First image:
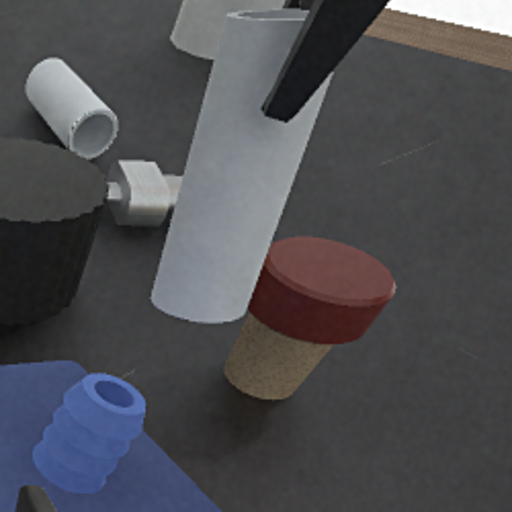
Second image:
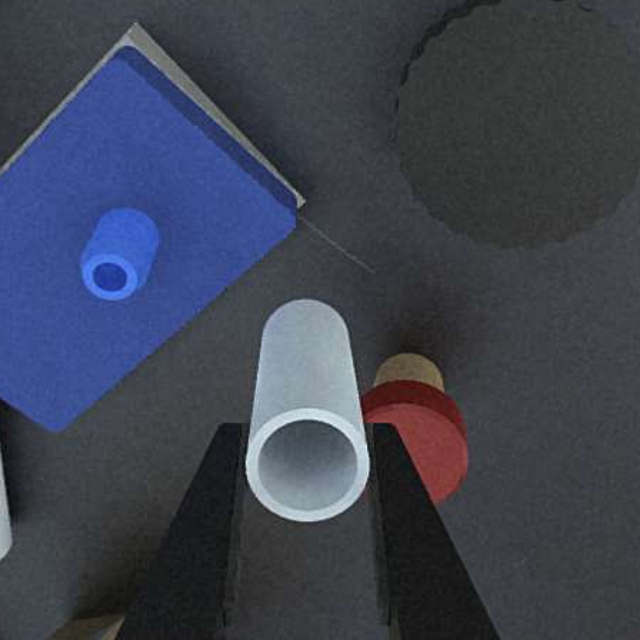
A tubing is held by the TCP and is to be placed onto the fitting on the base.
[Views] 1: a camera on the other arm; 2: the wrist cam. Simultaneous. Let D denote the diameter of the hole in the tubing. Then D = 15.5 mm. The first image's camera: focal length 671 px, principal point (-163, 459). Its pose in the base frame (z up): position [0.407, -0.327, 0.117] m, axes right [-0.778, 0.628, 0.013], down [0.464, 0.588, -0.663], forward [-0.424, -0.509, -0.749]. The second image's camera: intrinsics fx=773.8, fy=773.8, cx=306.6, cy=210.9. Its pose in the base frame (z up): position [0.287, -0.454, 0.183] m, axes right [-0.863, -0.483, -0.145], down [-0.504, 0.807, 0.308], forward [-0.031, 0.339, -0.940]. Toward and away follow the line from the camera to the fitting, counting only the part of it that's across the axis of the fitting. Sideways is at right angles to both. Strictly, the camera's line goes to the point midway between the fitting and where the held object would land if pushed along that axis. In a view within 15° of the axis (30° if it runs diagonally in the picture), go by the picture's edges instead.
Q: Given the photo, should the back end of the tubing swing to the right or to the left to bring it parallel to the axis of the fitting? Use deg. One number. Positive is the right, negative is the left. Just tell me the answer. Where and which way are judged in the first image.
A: 14.9
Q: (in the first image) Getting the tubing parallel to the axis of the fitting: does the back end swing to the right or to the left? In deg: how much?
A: right, 14.9°
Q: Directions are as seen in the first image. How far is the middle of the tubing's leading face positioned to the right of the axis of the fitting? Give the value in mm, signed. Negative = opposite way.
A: 3.9
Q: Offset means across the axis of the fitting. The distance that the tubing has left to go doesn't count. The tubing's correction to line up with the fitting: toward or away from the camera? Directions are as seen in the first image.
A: Toward
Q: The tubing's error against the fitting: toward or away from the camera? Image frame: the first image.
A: Away
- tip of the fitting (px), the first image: (114, 393)
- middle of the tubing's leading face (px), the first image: (197, 304)
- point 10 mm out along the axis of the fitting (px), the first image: (142, 348)
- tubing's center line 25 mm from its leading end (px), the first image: (234, 185)
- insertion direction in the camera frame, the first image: [-0.21, 0.70, 0.68]
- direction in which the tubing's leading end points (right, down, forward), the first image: [0.04, 0.79, 0.61]
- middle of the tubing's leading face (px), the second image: (305, 340)
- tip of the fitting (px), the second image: (110, 277)
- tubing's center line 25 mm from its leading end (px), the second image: (306, 388)
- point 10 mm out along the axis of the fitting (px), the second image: (98, 302)
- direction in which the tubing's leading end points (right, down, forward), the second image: [-0.01, -0.20, 0.98]
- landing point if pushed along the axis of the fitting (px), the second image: (305, 329)
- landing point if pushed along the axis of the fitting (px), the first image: (187, 318)
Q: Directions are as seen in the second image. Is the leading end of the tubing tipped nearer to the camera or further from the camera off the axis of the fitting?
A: further
